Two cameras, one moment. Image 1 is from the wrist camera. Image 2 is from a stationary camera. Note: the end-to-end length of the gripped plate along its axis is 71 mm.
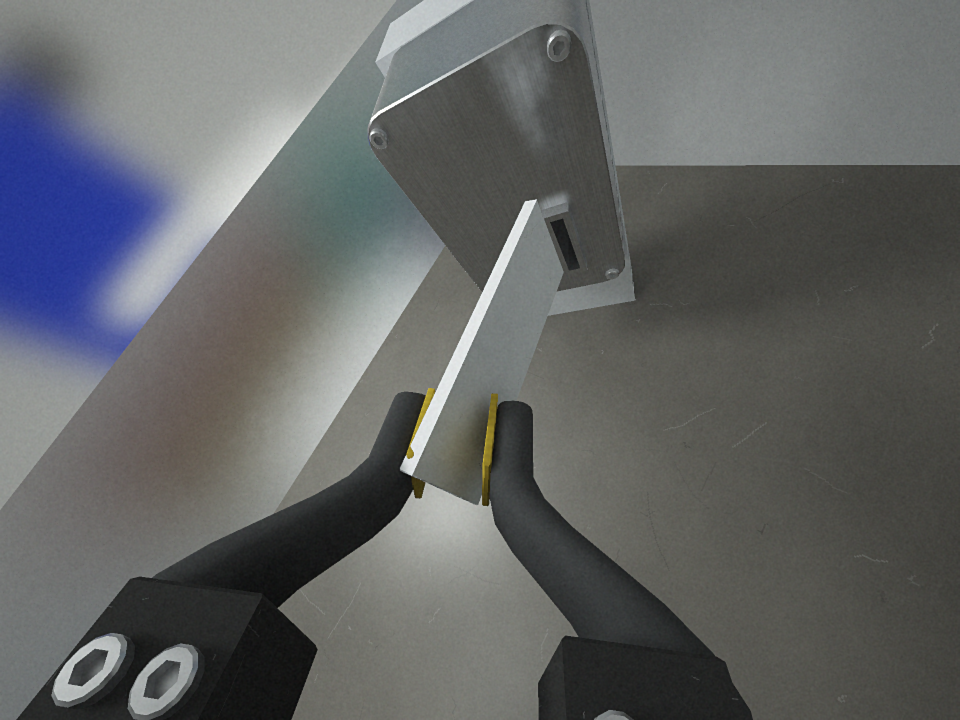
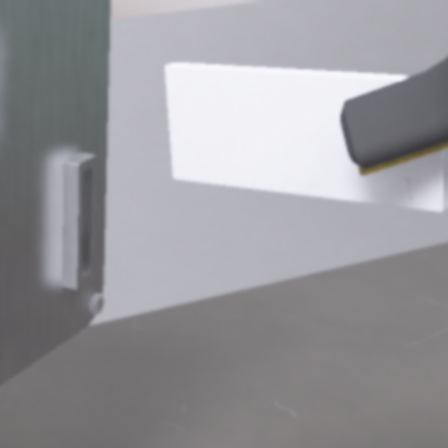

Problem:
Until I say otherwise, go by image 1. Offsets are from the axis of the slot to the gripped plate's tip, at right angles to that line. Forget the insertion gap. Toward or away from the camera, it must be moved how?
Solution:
Away from the camera

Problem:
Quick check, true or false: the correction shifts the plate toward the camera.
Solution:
False

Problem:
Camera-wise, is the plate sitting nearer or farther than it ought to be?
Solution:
nearer

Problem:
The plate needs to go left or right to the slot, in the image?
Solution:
Right

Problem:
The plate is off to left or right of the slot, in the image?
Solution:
Left

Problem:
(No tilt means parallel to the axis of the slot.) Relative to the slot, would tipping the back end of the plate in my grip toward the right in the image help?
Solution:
Yes

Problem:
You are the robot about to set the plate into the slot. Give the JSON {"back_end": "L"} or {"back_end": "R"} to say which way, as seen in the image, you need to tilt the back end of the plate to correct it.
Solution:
{"back_end": "R"}

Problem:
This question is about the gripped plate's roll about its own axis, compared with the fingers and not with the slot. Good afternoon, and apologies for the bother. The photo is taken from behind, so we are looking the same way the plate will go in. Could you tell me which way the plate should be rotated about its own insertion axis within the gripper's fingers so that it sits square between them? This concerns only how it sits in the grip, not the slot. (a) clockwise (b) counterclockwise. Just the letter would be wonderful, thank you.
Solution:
a
